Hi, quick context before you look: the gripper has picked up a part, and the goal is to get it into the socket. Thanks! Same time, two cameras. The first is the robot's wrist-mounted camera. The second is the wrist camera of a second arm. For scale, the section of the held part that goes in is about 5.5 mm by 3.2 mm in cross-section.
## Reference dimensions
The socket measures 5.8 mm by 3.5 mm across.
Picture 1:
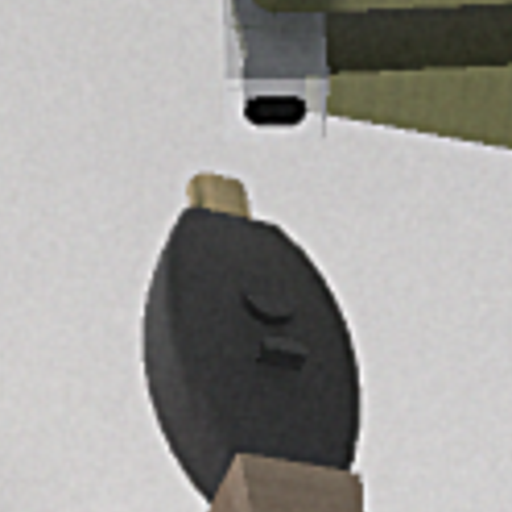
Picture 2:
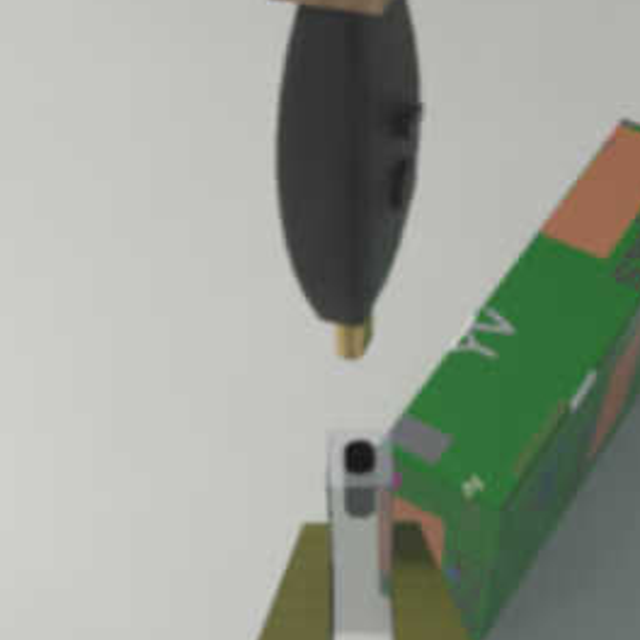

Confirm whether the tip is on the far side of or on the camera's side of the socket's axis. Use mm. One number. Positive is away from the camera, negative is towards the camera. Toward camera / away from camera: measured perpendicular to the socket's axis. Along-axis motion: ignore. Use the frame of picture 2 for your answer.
5.5

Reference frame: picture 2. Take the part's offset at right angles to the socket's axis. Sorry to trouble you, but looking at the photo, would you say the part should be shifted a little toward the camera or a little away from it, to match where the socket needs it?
toward

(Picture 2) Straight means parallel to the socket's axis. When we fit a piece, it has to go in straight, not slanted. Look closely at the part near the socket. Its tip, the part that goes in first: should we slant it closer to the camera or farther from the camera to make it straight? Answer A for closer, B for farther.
A

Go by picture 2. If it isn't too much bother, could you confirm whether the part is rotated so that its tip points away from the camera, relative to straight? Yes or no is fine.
Yes

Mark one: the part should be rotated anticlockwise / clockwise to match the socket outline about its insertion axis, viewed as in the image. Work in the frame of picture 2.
anticlockwise

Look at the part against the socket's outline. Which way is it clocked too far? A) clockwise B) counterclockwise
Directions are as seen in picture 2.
A
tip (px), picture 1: (215, 189)
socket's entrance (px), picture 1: (275, 111)
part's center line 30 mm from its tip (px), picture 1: (266, 442)
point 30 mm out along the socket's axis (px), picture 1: (286, 346)
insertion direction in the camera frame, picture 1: [-0.02, -0.80, 0.60]
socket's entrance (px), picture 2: (359, 457)
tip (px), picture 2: (354, 343)
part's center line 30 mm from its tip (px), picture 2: (348, 55)
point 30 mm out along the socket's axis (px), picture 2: (353, 188)
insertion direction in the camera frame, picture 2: [0.05, 0.70, 0.71]
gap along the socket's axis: 10.5 mm
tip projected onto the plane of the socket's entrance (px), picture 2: (356, 424)
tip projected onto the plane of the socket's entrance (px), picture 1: (214, 112)
